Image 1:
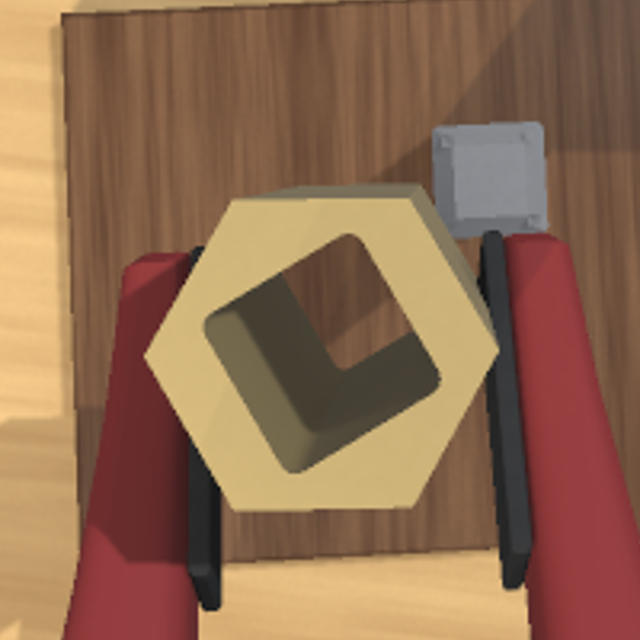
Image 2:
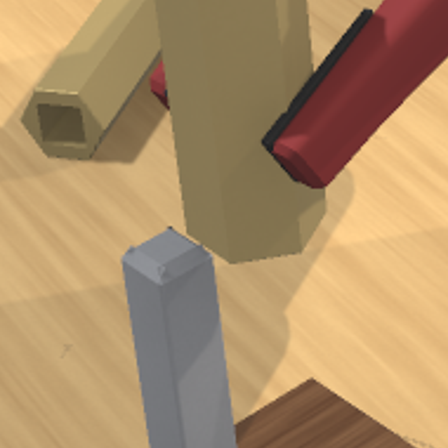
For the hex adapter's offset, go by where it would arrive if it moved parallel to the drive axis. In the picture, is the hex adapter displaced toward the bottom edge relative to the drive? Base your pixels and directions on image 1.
Yes

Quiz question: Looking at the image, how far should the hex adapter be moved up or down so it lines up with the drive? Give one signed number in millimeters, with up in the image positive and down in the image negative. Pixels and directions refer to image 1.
+8.5 mm

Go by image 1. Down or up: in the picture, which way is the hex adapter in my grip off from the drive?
down

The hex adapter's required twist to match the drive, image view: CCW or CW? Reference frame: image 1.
CW

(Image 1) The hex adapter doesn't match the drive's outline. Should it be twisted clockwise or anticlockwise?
clockwise

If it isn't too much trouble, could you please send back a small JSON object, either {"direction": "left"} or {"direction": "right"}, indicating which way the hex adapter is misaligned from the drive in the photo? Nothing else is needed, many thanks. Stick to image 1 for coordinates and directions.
{"direction": "left"}
